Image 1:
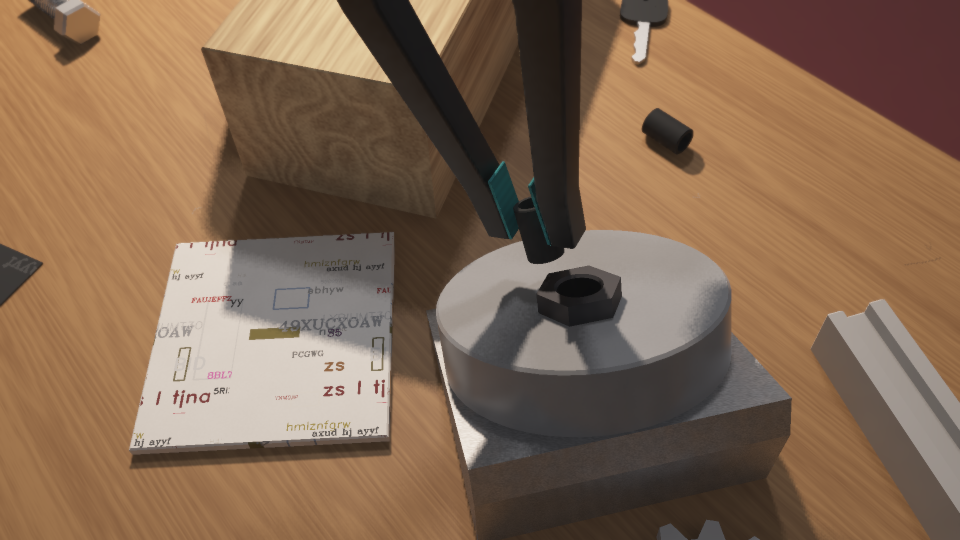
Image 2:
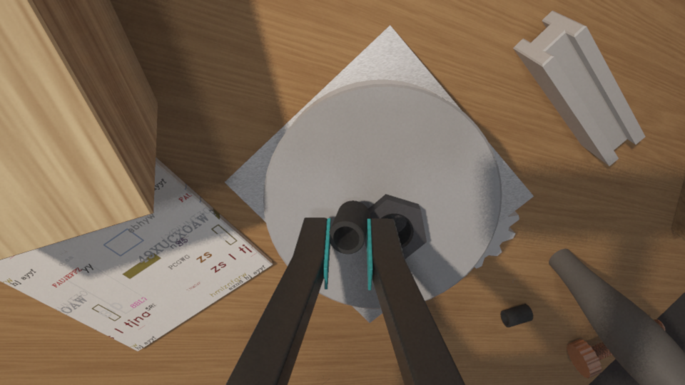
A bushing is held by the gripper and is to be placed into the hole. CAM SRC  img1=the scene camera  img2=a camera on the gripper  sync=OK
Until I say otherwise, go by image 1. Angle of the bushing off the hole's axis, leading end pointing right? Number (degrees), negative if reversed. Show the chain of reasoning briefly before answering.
Leading end at x=546, y=254
10 mm back along its center line: x=538, y=226
If it were straight, that would be at x=543, y=226
The difference has a component of 4.9 px left
At about 3.22 px/mm, that's 4.9 / 3.22 = 1.5 mm
Its tail end leans asin(1.5 / 10) = 9° that way, so its leading end points right
Answer: 9
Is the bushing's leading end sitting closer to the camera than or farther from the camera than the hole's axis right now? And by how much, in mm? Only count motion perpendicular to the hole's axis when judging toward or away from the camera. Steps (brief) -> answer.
Image 1: leading end at x=546, y=254, hole at x=578, y=285
Image 2: leading end at x=353, y=215, hole at x=393, y=232
Let g be the gap along the axis, d the offset away from image 1's camera, and s the offset to the right in image 1
s ≈ -9.1 mm
In image 1 it looks 10.4 mm out along the axis: 0.88 g + 0.47 d + 0.01 s = 10.4
In image 2 it looks -8.8 mm out along the axis: 0.39 g - 0.88 d - 0.26 s = -8.8
Solving: g = 4.2 mm, d = 14.5 mm
Answer: 14.5 mm farther
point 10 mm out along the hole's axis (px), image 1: x=576, y=255
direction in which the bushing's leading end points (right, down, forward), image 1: [0.27, 0.87, 0.41]
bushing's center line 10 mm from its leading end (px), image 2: x=349, y=227
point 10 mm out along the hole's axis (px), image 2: x=396, y=242
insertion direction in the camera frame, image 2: [0.02, -0.30, 0.95]
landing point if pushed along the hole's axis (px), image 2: x=353, y=211
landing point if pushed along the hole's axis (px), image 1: x=547, y=266
